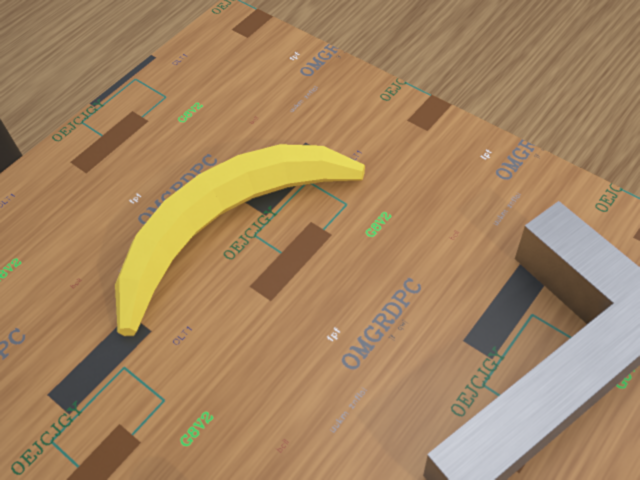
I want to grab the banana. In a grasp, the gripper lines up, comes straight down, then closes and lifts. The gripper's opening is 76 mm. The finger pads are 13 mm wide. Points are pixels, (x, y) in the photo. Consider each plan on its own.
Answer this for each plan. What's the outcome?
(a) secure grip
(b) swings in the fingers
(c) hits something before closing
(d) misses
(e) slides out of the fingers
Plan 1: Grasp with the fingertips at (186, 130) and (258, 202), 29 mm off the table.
d
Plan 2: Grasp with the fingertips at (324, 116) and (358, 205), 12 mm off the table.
e
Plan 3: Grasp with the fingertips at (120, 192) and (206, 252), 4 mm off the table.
a
